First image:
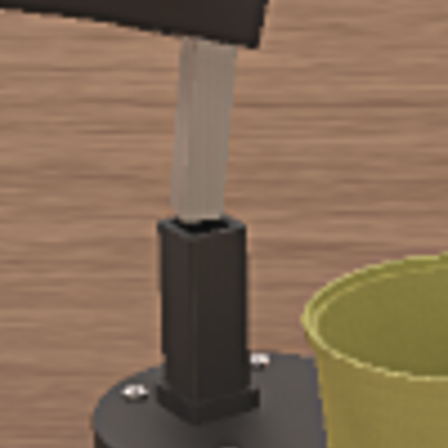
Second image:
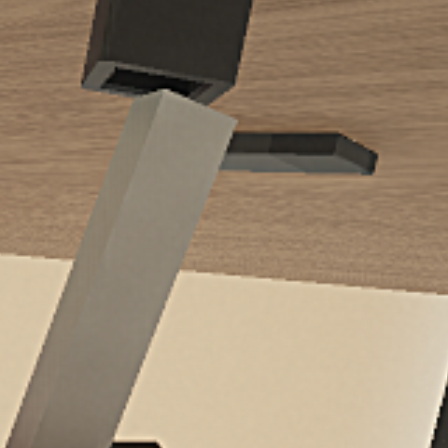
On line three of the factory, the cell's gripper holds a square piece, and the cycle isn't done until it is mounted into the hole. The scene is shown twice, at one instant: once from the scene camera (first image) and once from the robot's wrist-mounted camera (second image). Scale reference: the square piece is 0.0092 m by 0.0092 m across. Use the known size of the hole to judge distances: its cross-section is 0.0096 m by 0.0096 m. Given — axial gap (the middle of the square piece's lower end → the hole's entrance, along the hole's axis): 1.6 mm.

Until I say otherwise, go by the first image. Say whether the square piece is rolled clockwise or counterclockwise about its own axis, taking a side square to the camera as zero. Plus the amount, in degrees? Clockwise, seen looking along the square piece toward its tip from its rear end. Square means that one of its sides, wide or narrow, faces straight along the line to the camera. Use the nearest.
Unclear from this view: probably between 6° counterclockwise and 55° counterclockwise. I'd look again from closer, or from another side.
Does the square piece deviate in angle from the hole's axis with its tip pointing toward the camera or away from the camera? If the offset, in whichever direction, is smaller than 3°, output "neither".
away
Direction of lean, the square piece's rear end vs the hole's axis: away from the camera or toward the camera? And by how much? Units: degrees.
8° toward
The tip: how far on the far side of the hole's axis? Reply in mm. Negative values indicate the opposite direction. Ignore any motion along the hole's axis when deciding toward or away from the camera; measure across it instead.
+3.9
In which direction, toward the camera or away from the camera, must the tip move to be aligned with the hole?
toward
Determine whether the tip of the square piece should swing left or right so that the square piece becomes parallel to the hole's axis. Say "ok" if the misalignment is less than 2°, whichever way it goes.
right
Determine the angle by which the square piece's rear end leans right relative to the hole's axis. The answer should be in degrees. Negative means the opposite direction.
+6
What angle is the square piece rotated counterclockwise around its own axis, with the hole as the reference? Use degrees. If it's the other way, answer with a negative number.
-11
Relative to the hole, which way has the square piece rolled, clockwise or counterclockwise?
clockwise
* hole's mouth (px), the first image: (201, 223)
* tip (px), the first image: (195, 210)
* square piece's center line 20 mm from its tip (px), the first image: (202, 128)
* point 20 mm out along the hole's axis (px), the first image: (199, 135)
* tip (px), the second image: (184, 108)
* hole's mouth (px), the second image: (153, 86)
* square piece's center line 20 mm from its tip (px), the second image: (119, 279)
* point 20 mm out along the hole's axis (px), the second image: (118, 266)
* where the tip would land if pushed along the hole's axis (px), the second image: (187, 94)
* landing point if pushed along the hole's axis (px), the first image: (195, 217)
